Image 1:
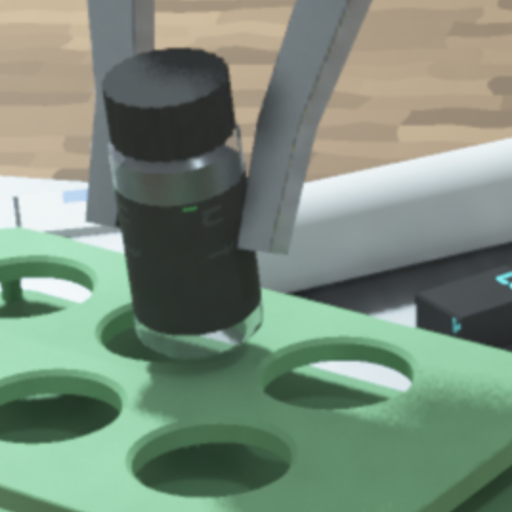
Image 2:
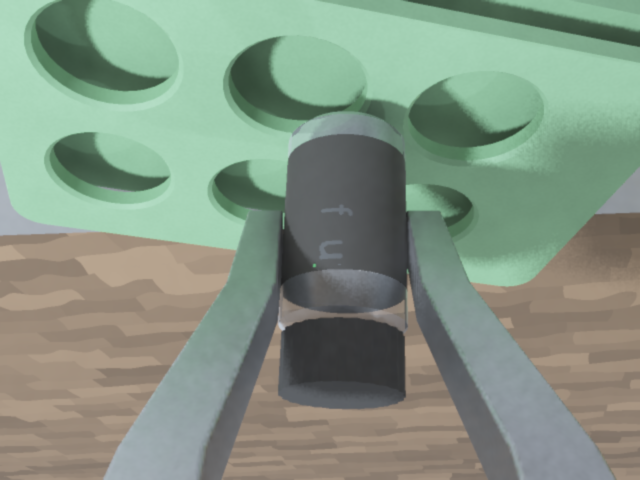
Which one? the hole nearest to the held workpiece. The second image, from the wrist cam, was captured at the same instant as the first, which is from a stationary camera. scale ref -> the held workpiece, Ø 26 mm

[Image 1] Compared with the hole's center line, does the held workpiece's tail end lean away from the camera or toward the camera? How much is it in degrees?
toward, 7 degrees
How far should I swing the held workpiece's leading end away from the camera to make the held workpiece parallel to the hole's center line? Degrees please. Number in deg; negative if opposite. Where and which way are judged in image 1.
-7
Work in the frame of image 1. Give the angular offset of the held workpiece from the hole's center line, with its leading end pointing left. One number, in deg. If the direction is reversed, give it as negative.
-3
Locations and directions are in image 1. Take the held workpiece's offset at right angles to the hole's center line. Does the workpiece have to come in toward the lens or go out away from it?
out
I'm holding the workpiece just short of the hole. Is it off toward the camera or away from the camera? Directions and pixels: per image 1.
It's off toward the camera.
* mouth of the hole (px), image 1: x=173, y=327
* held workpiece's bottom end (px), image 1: x=201, y=329
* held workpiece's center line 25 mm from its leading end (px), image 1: x=186, y=224
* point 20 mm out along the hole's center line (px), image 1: x=166, y=239
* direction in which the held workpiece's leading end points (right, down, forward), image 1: [0.14, 0.85, 0.51]
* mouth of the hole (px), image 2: x=297, y=92
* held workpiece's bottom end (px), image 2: x=346, y=138
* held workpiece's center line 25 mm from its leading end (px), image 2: x=344, y=240
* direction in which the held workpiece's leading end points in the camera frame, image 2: [0.03, -0.91, 0.41]
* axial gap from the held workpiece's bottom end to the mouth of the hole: 0.0053 m
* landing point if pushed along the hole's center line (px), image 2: x=347, y=121
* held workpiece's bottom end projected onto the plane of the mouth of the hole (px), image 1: x=202, y=353
